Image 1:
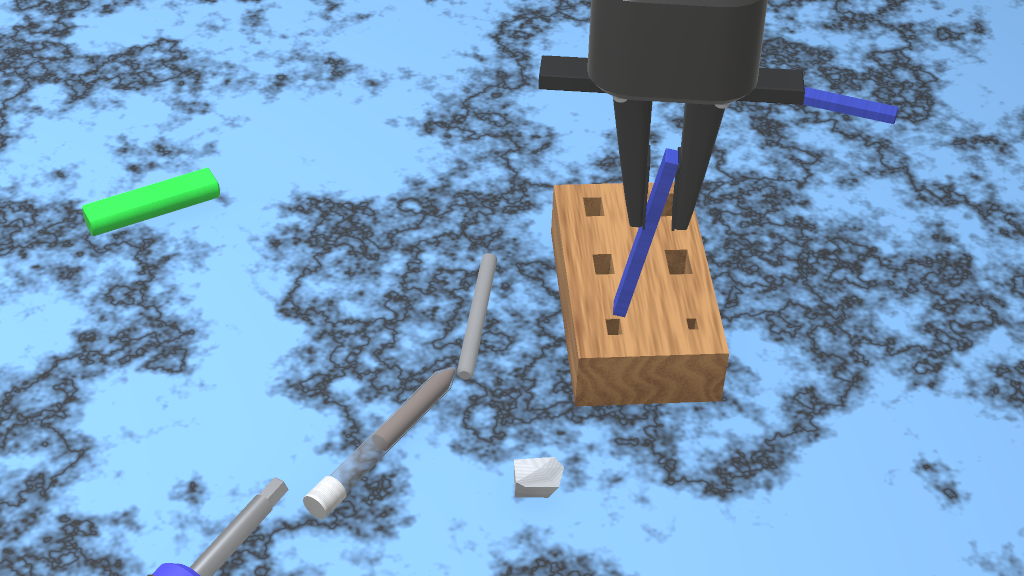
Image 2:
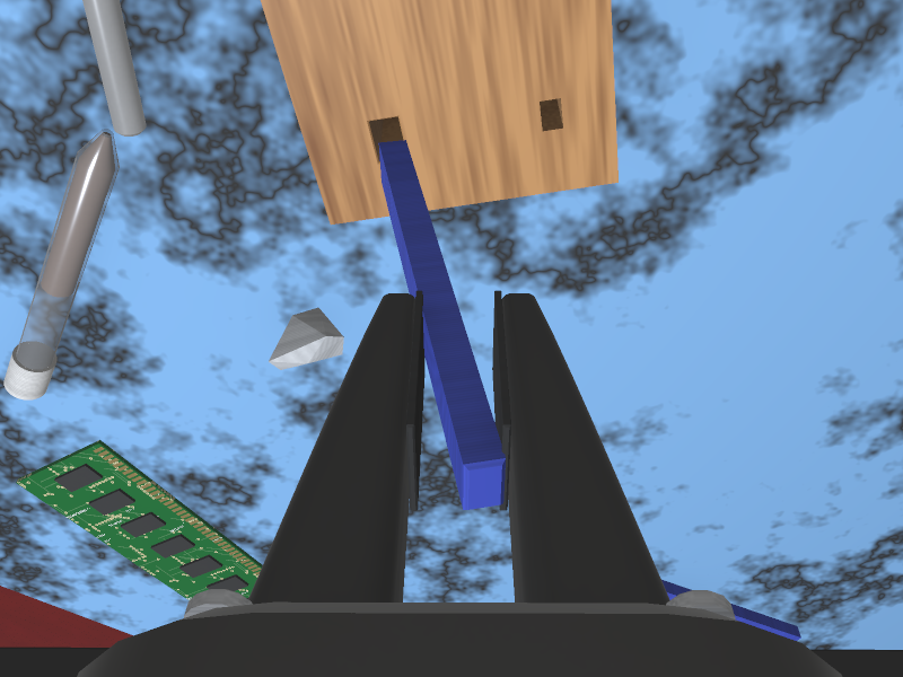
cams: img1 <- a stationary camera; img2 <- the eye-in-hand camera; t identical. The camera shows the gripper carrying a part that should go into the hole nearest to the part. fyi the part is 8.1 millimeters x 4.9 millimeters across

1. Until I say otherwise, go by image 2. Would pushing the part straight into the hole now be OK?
No. Swing the part's tail end 10° to the left and 2° further from the camera, pivoting on its tip. Turn it 9° anticlockwise, as seen from its tail end. Move the part 1 mm to the left and 1 mm further from the camera. Then guide it straight in.

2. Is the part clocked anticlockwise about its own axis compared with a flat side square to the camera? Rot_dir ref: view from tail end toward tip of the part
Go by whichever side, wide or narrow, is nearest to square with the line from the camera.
no
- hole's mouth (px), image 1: (614, 326)
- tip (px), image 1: (618, 310)
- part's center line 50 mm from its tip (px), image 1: (652, 213)
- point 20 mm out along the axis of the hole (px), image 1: (617, 289)
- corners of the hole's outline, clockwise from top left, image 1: (605, 318), (619, 318), (622, 334), (608, 334)
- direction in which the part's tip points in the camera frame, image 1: [-0.20, 0.72, 0.67]
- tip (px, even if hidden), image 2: (393, 160)
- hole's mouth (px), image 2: (388, 140)
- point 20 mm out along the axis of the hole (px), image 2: (383, 197)
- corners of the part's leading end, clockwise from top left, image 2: (381, 143), (402, 141), (404, 175), (383, 178)
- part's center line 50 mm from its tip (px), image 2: (442, 334)
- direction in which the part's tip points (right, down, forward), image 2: [-0.19, -0.64, 0.75]
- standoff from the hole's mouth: 8 mm
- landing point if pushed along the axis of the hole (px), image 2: (394, 137)
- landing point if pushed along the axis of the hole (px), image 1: (617, 325)
